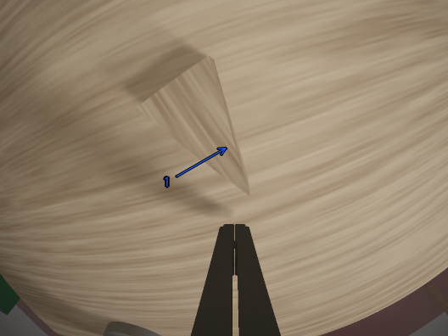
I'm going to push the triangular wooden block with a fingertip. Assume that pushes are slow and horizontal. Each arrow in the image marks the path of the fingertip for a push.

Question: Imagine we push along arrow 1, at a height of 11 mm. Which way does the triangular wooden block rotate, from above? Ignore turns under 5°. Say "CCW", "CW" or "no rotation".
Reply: CCW
